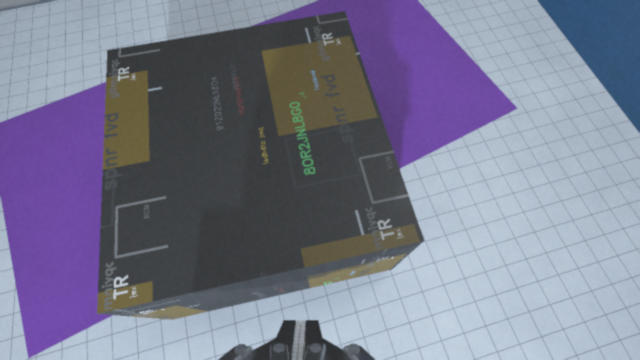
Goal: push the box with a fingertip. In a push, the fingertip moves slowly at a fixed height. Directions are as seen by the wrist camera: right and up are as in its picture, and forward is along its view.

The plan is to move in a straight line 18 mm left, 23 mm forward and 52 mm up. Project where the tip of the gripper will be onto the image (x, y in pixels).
[270, 225]

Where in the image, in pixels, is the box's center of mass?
[258, 166]

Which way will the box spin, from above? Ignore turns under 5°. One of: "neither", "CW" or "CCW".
neither

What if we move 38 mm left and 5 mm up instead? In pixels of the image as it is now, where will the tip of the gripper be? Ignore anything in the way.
[220, 331]

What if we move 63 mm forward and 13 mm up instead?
[306, 275]

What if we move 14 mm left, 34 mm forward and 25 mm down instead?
[279, 359]

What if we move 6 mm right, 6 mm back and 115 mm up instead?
[314, 92]

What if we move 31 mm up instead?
[301, 276]

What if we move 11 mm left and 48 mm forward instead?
[287, 305]
